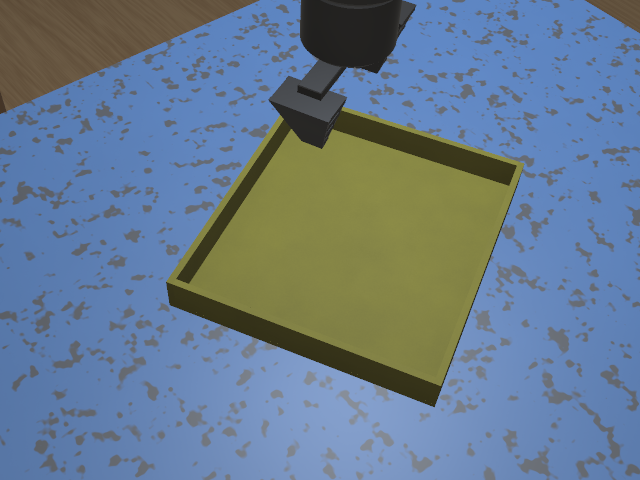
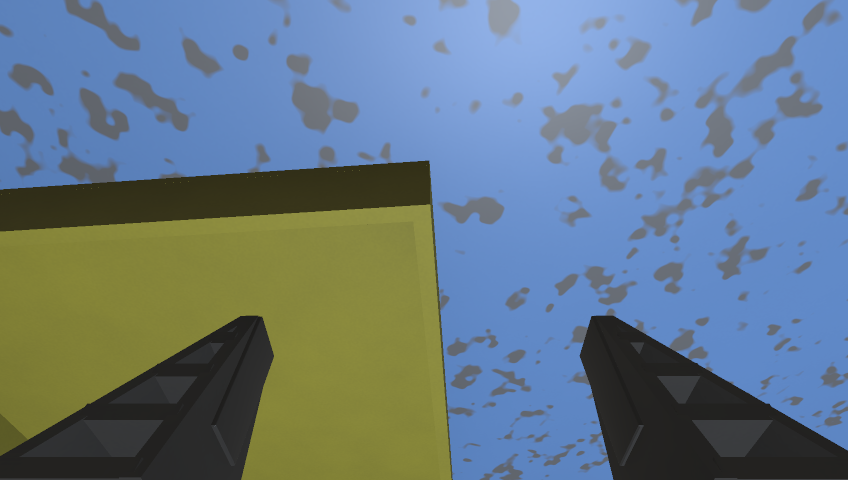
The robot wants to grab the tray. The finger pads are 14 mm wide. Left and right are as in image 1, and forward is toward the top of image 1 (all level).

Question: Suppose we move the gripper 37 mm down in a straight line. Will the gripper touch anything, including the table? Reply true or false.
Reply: true
